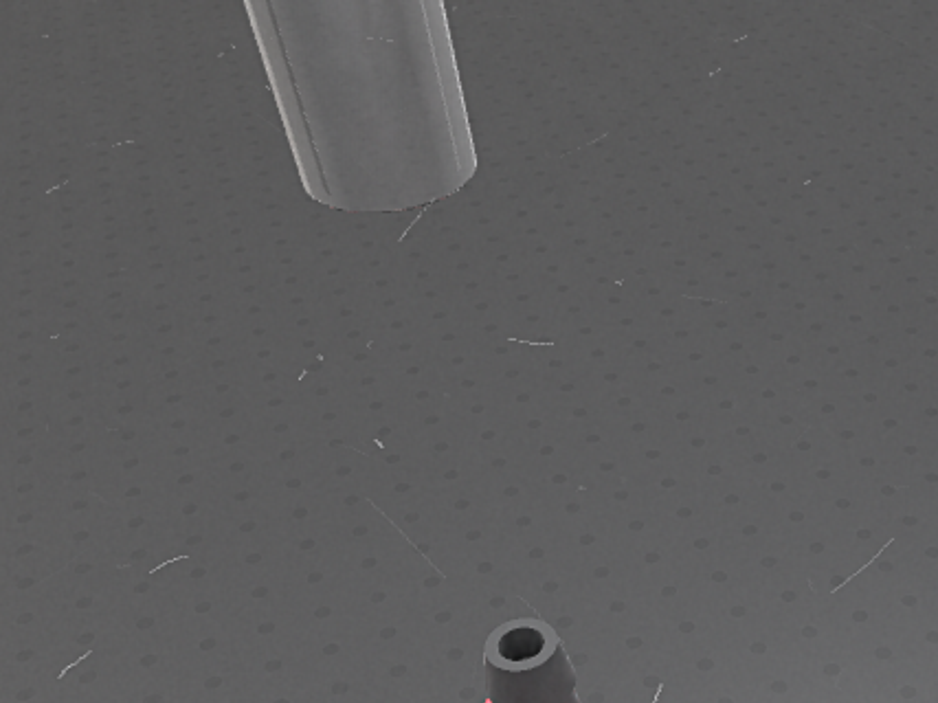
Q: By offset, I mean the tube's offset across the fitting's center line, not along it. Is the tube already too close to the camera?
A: No

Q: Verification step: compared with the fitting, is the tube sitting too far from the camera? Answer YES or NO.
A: YES

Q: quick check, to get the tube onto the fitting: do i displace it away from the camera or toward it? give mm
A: toward the camera, 1.9 mm
